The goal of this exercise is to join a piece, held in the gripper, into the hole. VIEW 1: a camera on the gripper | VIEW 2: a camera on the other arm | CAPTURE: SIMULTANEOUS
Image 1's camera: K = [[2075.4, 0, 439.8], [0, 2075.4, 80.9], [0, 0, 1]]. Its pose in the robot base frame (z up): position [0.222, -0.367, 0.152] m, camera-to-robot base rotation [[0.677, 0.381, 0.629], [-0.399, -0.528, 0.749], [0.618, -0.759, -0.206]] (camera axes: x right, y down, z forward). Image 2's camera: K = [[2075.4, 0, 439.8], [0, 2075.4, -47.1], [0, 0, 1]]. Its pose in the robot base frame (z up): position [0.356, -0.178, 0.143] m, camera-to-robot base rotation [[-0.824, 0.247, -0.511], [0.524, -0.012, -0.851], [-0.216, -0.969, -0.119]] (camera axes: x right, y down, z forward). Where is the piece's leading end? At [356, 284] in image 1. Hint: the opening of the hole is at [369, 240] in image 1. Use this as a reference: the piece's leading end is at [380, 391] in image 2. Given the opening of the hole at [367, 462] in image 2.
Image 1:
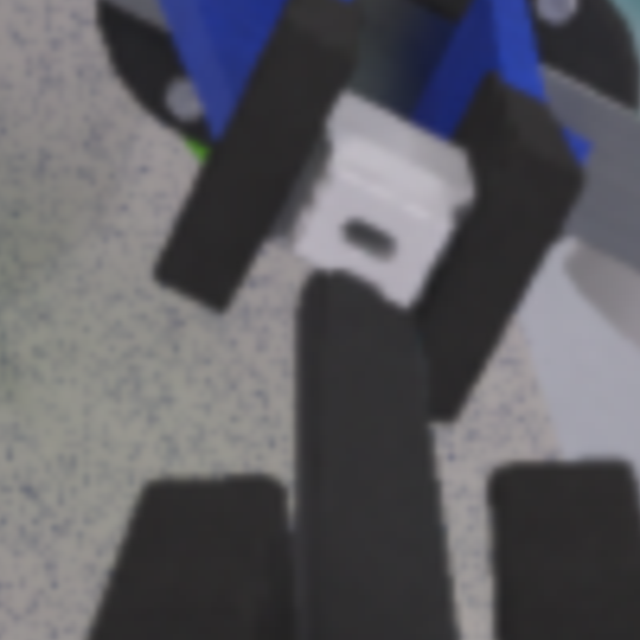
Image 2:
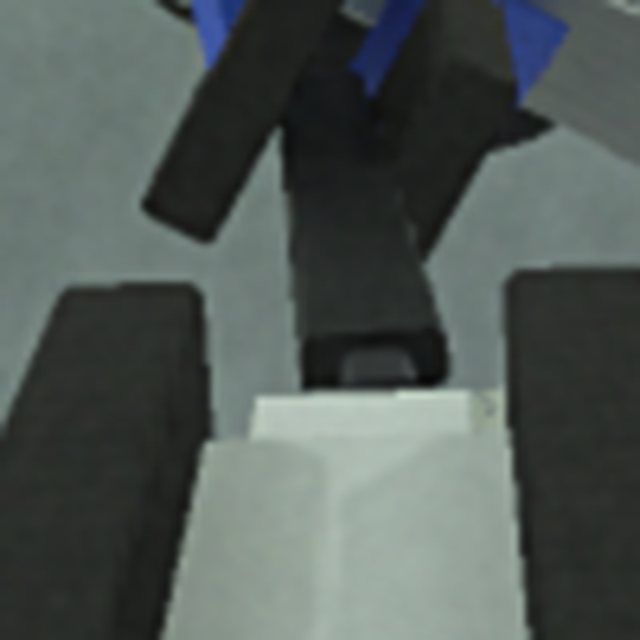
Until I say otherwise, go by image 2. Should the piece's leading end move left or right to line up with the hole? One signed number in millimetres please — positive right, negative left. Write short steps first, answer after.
Tip at [380, 391], hole at [367, 462]
Gap along the axis ≈ 9.7 mm
Pushed straight in, it lands at [376, 484]
Its miss has a component of 10.4 px right
Scale that way ≈ 21.96 px/mm
Offset = 10.4 / 21.96 = 0.5 mm
Answer: -0.5
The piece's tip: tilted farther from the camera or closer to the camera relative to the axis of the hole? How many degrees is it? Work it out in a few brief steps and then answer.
Tip at [380, 391]
50 mm back along its center line: [334, 165]
If it were straight, that would be at [393, 91]
The difference has a component of 74.4 px farther from the camera
At about 12.91 px/mm, that's 74.4 / 12.91 = 5.8 mm
Its tail end leans asin(5.8 / 50) = 7° that way, so its tip points closer to the camera
Answer: Closer, 7°
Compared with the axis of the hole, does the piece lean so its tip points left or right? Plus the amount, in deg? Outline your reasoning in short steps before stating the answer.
Tip at [380, 391]
50 mm back along its center line: [334, 165]
If it were straight, that would be at [393, 91]
The difference has a component of 55.1 px left
At about 13.57 px/mm, that's 55.1 / 13.57 = 4.1 mm
Its tail end leans asin(4.1 / 50) = 5° that way, so its tip points right
Answer: Right, 5°
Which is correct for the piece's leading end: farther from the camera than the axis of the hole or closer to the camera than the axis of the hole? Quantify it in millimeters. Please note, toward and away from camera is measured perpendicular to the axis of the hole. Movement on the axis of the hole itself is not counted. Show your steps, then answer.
Image 2: tip at [380, 391], hole at [367, 462]
Image 1: tip at [356, 284], hole at [369, 240]
Let g be the gap along the axis, d the offset away from image 2's camera, and s the offset to the right in image 2
s ≈ 0.5 mm
In image 2 it looks 3.5 mm out along the axis: 0.46 g - 0.89 d = 3.5
In image 1 it looks 2.9 mm out along the axis: 0.22 g + 0.91 d - 0.36 s = 2.9
Solving: g = 9.6 mm, d = 1.1 mm
Answer: Farther, 1.1 mm
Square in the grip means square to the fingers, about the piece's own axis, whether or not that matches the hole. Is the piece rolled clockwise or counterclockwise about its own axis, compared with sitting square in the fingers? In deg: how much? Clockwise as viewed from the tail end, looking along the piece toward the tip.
Clockwise, 31°
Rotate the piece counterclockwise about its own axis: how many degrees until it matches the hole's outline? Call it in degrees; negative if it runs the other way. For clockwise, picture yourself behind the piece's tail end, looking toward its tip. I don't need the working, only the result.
0
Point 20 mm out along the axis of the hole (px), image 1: [368, 311]
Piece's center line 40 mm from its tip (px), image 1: [374, 594]
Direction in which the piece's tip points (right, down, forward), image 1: [-0.06, -0.28, 0.96]
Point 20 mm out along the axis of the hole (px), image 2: [376, 289]
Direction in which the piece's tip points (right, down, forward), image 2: [0.10, 0.13, -0.99]
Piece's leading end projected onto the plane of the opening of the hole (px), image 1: [357, 252]
